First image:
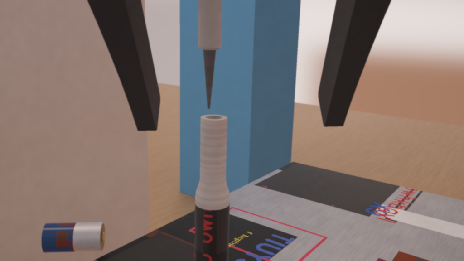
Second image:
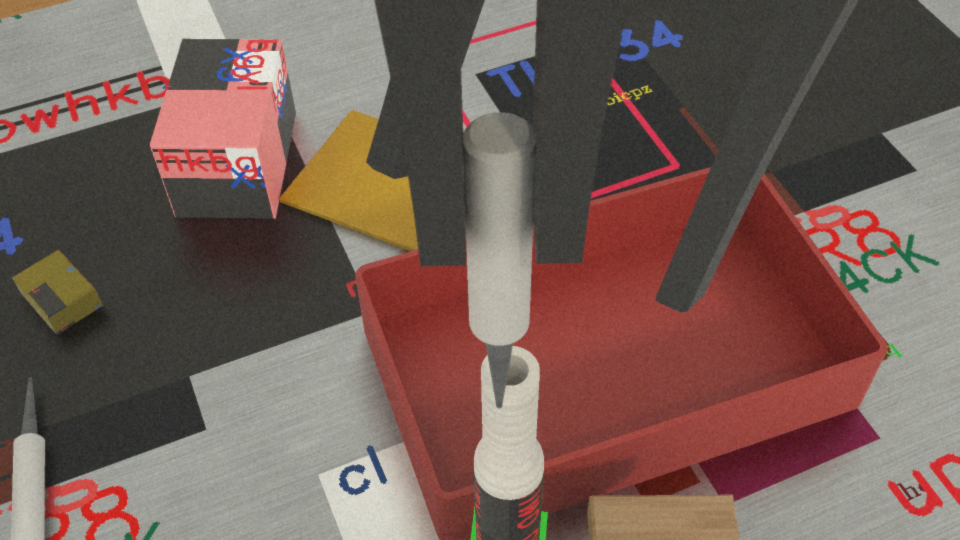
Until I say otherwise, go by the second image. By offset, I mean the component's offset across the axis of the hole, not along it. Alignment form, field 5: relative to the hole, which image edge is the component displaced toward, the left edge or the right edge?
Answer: Left edge
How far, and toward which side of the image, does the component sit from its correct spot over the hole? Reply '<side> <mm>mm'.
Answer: left 2.1mm
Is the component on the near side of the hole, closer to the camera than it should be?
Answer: Yes
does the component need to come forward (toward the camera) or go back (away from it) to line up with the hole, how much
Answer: back, 9.5 mm
